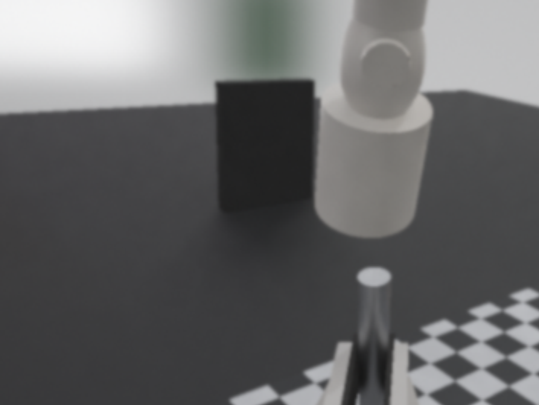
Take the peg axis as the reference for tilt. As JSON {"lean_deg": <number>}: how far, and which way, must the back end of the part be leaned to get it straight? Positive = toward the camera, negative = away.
{"lean_deg": -10}
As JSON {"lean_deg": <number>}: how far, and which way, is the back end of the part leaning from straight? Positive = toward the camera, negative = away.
{"lean_deg": 10}
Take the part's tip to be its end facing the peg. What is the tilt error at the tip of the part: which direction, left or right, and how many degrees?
Left, 5°
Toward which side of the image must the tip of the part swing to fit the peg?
Right
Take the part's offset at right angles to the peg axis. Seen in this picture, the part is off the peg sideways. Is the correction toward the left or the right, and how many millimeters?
Toward the right, 1.7 mm
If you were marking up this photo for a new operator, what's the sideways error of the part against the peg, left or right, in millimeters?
Left, 1.7 mm
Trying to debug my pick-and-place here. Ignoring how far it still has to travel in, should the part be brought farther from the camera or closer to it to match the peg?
Closer
